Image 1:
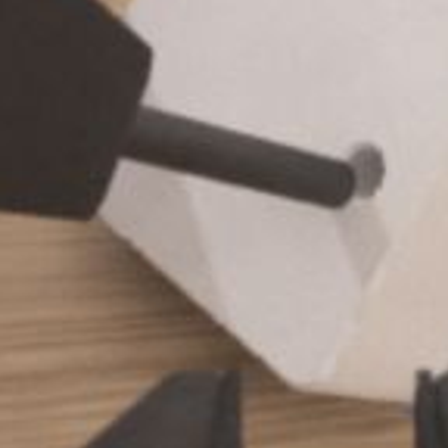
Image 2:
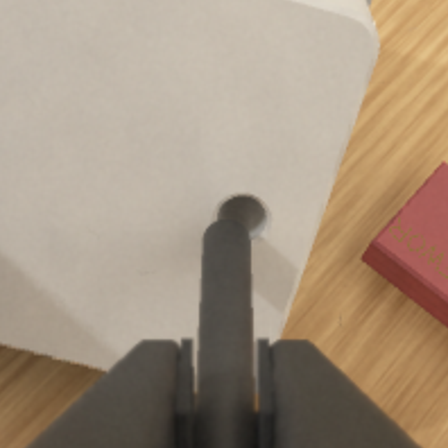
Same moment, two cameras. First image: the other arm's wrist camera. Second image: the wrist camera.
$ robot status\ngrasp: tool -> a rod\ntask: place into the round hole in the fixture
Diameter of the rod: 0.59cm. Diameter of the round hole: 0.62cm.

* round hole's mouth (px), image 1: [360, 172]
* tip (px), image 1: [336, 184]
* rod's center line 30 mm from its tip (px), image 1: [154, 137]
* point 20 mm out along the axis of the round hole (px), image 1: [245, 141]
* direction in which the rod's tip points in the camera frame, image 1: [0.63, 0.15, 0.77]
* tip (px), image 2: [226, 240]
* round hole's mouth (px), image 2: [241, 221]
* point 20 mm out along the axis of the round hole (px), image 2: [243, 293]
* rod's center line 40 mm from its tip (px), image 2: [225, 413]
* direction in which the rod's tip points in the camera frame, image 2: [0.00, -0.41, 0.91]
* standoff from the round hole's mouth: 1.4 mm
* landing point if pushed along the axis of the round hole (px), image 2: [226, 236]
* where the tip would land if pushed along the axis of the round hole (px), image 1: [343, 186]

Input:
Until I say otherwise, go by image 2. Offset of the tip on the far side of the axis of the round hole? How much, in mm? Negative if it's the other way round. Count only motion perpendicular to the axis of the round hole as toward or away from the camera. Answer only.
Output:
2.1

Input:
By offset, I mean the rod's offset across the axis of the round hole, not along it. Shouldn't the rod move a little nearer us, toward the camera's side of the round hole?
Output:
Yes
